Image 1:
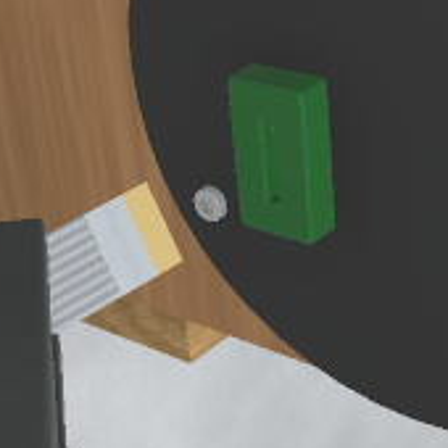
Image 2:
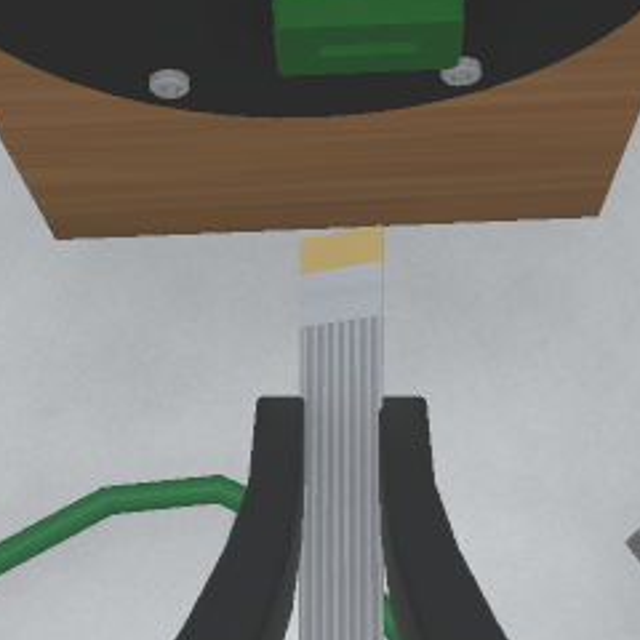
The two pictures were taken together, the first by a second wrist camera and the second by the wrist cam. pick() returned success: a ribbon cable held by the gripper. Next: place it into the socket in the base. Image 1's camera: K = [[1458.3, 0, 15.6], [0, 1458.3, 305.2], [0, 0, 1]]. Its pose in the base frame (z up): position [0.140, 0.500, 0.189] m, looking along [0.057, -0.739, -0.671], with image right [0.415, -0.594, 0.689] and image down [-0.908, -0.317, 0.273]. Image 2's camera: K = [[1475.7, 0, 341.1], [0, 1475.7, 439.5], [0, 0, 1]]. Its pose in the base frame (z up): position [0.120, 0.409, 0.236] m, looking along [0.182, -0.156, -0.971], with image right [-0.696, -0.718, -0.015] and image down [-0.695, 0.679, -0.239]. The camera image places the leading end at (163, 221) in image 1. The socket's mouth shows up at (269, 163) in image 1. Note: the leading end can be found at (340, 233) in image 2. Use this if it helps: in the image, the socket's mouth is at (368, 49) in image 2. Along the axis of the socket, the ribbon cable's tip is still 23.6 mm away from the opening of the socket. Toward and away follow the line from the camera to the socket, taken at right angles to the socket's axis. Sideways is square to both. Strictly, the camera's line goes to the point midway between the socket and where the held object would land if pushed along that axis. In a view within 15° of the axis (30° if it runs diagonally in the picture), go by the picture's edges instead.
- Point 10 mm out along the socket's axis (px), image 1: (219, 196)
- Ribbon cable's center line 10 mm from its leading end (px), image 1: (101, 256)
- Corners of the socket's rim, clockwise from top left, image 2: (319, 47), (418, 43), (418, 50), (319, 55)
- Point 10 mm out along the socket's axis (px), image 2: (372, 129)
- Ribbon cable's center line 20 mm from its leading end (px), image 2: (340, 413)
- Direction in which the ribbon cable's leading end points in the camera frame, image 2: [0.00, -0.98, 0.19]
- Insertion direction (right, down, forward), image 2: [-0.04, -0.97, 0.24]
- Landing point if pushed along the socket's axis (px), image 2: (332, 36)
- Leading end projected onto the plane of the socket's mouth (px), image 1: (287, 139)
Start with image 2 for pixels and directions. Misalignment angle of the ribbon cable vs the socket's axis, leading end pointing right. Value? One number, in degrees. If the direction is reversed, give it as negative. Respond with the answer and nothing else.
2
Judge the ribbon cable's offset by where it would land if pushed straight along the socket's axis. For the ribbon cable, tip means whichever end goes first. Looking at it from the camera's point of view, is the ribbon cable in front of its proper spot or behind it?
front
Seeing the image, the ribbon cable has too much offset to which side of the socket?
The left
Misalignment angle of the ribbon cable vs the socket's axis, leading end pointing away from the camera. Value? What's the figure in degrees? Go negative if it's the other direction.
-3
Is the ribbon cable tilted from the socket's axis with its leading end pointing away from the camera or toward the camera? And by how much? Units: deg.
3 deg toward
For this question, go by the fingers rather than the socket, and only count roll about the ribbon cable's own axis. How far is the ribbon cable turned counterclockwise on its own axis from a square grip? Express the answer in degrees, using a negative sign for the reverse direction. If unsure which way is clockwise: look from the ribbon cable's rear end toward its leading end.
29
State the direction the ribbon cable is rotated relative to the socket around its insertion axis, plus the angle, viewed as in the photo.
counterclockwise, 28°
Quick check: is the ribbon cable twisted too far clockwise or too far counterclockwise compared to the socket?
counterclockwise
